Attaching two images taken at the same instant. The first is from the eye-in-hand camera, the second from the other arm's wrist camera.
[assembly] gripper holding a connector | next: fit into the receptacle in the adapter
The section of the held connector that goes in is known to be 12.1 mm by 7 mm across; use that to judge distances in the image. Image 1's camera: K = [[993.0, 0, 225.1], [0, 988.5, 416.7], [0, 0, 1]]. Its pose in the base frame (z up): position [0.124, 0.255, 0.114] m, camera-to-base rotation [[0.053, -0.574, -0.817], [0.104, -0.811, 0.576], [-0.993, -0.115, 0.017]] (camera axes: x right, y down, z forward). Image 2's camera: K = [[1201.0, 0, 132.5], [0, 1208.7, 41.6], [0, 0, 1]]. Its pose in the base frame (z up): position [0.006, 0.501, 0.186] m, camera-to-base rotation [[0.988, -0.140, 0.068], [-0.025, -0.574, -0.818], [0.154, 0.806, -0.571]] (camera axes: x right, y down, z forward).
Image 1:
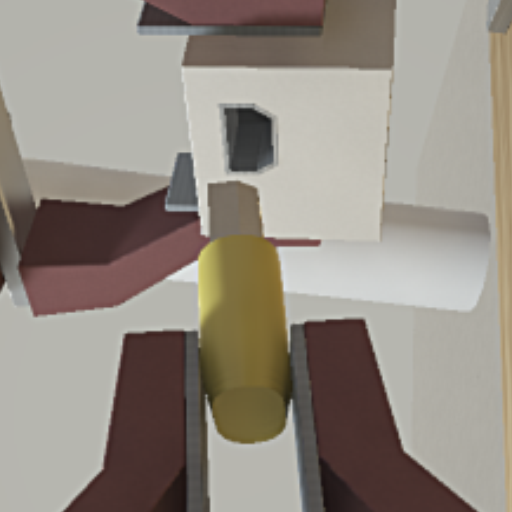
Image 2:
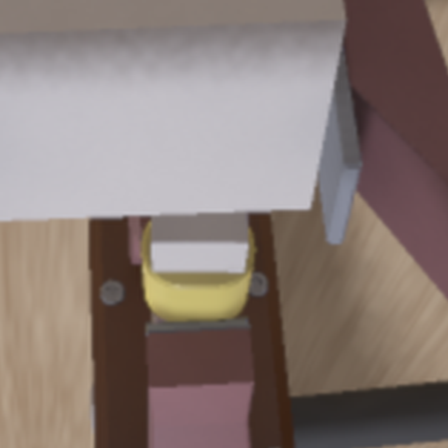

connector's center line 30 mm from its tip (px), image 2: (196, 282)

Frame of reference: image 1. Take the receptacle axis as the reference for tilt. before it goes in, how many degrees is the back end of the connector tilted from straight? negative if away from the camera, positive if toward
+2°

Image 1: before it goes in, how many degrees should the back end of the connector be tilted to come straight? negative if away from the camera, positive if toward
-2°
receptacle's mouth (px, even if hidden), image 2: (179, 136)
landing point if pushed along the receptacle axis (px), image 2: (202, 133)
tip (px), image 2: (199, 216)
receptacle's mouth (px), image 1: (249, 140)
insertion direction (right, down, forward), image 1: [0.12, -0.81, 0.58]
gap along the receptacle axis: 19.5 mm
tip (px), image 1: (236, 211)

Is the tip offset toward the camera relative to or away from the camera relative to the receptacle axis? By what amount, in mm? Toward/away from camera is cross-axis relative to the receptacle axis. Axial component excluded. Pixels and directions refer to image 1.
toward, 2.6 mm
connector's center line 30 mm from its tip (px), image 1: (246, 368)
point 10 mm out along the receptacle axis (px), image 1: (242, 182)
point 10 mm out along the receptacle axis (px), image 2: (178, 181)
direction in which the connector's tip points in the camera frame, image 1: [-0.04, -0.80, 0.60]

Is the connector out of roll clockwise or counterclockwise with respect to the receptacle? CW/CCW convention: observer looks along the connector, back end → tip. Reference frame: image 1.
counterclockwise
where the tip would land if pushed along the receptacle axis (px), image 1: (250, 127)

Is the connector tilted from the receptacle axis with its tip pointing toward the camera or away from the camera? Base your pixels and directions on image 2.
toward

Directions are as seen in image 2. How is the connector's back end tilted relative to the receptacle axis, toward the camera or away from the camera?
away
